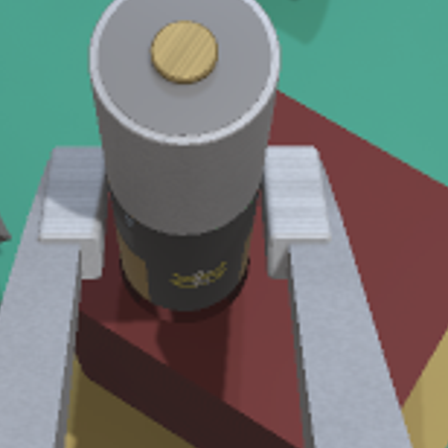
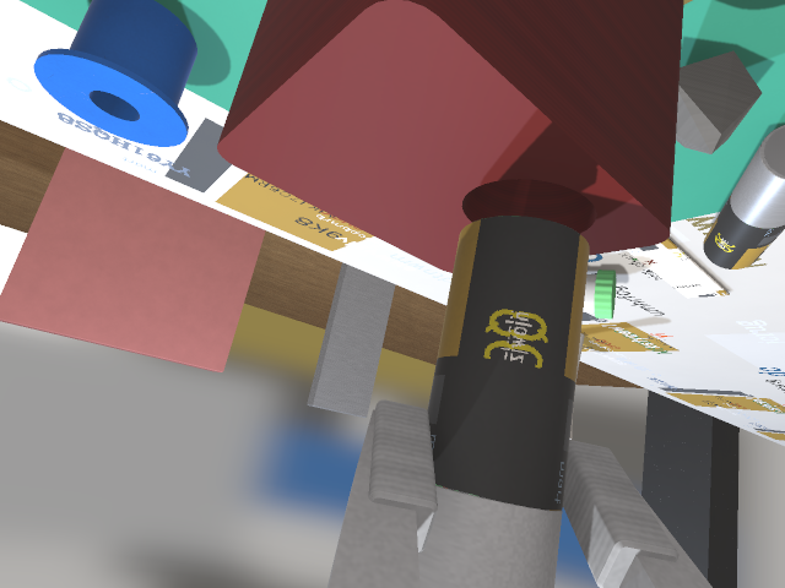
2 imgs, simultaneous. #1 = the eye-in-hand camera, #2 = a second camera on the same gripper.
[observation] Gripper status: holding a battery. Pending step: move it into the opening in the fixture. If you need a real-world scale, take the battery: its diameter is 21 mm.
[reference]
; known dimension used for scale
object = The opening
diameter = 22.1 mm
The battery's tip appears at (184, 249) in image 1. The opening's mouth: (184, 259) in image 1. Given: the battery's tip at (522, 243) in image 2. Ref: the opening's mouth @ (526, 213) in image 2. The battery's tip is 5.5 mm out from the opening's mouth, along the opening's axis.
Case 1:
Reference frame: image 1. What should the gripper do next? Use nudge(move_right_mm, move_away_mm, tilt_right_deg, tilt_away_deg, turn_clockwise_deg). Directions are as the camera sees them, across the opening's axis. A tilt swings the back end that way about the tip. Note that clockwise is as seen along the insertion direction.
nudge(0.0, 0.0, 0, 0, 0)
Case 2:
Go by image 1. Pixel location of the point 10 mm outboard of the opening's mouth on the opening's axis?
(184, 241)
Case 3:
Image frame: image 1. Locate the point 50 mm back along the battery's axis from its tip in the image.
(184, 128)
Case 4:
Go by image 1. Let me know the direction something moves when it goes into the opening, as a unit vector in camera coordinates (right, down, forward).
[0.00, 0.34, 0.94]
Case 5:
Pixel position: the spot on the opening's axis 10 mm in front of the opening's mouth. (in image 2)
(518, 268)
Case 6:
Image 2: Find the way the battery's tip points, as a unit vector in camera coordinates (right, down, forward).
[0.20, -0.94, 0.27]
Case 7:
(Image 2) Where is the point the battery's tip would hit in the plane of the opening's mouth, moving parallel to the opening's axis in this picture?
(526, 213)
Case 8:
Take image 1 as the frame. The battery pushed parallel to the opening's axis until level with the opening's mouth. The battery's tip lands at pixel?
(184, 259)
